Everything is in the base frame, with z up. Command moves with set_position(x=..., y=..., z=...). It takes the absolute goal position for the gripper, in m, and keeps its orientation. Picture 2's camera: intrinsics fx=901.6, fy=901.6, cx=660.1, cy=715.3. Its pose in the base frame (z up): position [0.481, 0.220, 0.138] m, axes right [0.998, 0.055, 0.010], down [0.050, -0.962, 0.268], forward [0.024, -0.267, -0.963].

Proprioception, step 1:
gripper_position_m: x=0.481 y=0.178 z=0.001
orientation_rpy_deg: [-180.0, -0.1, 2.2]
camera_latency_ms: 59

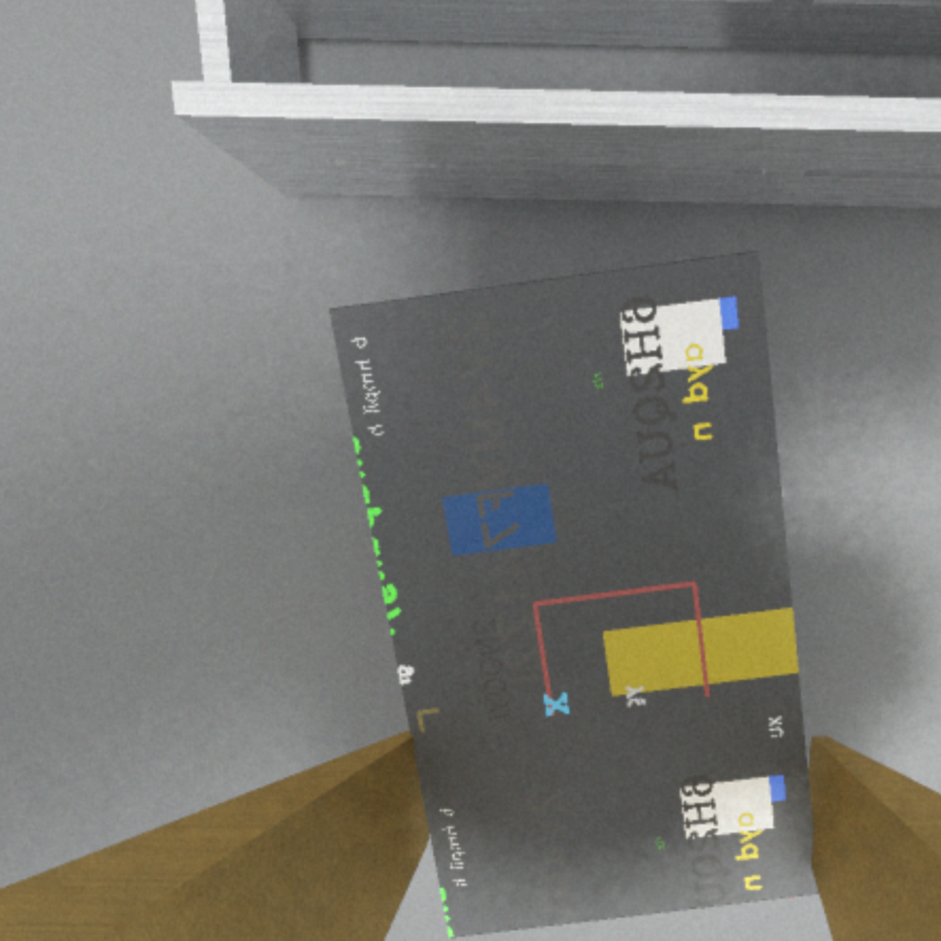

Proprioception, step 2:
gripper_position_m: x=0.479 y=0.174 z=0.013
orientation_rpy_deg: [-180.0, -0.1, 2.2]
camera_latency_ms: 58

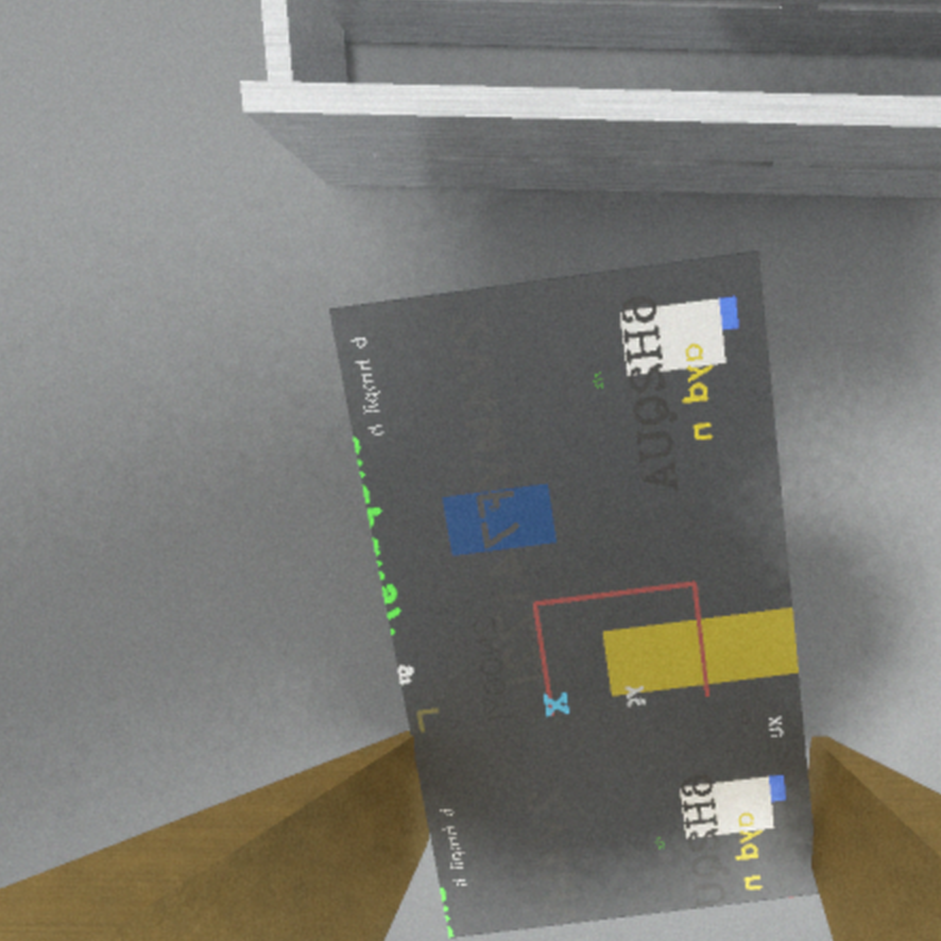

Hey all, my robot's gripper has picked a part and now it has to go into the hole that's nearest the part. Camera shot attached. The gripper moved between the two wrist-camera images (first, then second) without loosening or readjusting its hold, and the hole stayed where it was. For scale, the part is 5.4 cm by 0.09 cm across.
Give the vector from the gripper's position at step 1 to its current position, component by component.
x=-0.002 y=-0.004 z=0.012
